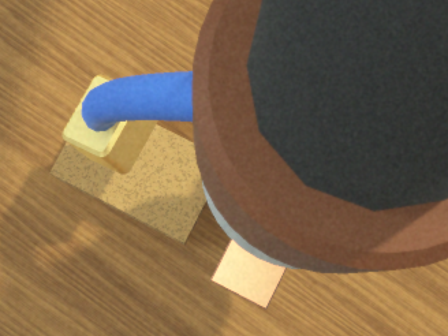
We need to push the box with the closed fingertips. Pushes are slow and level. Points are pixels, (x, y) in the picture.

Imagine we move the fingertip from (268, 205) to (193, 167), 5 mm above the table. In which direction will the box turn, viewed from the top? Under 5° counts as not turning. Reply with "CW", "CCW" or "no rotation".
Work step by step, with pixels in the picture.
In the picture, it goes mostly left.
The center of mass is at (140, 170).
The push's line passes above the center of mass.
Pushing left, above the center of mass, turns it counterclockwise.
Answer: CCW
